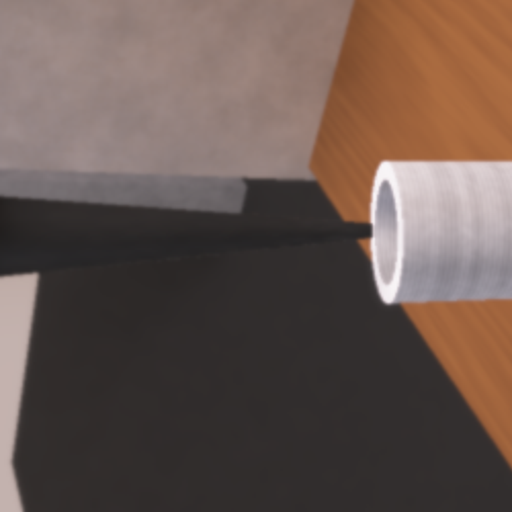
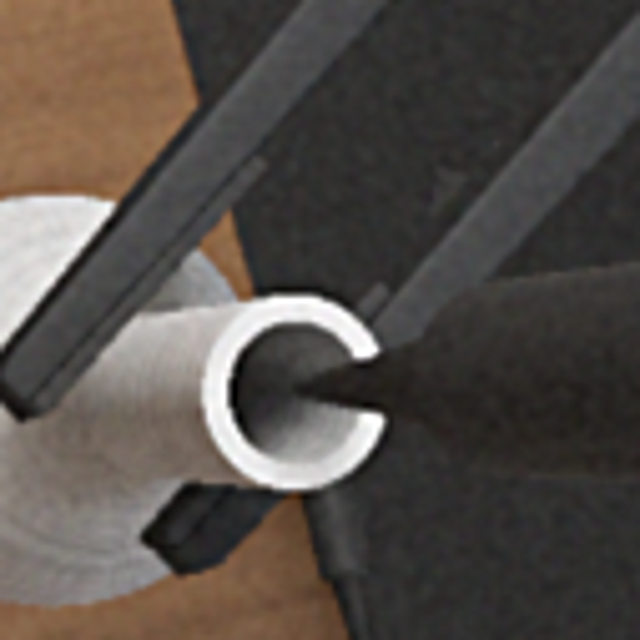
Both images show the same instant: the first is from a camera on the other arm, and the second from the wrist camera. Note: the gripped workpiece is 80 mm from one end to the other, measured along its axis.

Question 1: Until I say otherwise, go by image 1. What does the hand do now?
It's lined up and straight, so slide it straight in.
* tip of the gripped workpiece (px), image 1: (372, 230)
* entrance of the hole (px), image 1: (385, 232)
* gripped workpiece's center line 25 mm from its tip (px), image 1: (91, 235)
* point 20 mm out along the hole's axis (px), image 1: (166, 236)
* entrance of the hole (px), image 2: (296, 392)
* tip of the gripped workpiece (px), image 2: (302, 388)
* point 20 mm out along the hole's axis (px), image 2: (401, 388)
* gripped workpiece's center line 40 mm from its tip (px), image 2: (544, 376)
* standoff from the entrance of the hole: 1.3 mm
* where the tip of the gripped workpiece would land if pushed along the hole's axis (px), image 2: (296, 388)
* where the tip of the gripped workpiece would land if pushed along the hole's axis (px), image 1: (386, 230)
